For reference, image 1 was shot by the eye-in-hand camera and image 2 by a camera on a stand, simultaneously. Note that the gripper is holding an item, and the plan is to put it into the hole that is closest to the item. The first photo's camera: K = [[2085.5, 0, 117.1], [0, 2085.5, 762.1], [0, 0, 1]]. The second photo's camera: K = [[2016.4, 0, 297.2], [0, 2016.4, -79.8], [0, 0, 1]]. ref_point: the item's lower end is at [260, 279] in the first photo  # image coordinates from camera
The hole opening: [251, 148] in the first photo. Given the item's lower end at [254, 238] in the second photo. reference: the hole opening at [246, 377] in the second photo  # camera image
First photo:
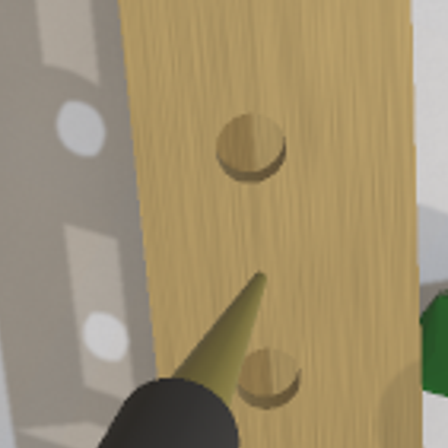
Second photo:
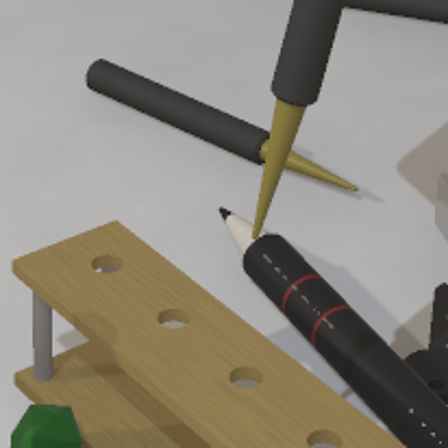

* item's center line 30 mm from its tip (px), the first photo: [192, 406]
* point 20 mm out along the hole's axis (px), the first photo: [261, 211]
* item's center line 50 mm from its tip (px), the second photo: [309, 36]
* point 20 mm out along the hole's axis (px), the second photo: [248, 306]
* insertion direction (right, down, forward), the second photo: [-0.04, 0.91, 0.41]
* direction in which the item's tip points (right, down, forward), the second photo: [-0.25, 0.93, 0.27]
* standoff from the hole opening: 38.0 mm
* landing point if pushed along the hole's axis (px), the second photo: [249, 375]
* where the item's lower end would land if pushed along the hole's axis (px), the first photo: [241, 151]
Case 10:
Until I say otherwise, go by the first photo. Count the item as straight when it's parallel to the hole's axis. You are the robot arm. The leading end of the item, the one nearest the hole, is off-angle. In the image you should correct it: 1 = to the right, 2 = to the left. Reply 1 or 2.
2
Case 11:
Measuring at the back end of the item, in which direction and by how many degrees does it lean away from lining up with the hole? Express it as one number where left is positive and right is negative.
+14°
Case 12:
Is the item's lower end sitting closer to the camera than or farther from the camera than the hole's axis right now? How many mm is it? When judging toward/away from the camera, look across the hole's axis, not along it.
farther, 0.1 mm
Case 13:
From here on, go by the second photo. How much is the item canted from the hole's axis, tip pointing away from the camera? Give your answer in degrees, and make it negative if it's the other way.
-8
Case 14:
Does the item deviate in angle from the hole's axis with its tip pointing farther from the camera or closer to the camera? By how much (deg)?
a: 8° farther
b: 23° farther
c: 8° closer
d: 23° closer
c
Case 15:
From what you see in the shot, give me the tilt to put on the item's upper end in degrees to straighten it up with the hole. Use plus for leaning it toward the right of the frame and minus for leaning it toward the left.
-12°
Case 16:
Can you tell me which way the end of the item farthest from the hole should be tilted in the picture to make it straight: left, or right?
Left
